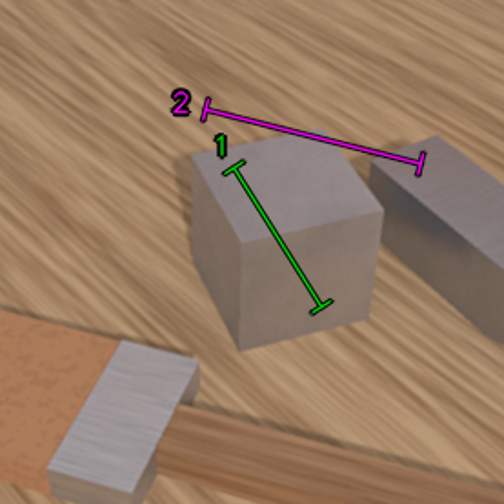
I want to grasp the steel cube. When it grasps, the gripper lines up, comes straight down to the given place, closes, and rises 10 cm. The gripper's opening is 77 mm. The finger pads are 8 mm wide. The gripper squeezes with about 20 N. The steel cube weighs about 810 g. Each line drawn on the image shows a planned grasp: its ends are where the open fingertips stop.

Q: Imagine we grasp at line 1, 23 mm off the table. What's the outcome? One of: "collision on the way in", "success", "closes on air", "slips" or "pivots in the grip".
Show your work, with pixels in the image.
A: Open fingertips: [233, 168] and [321, 306]
Way in: clear.
The fingers overlap it by 24 mm from their tips.
Width at the pads: 46 mm
Once gripped, the pads press on it head-on.
Weight: about 810 g
Center of mass: [281, 238], 1 mm horizontally from the middle of where it's gripped
The pads can hold that.
Answer: success
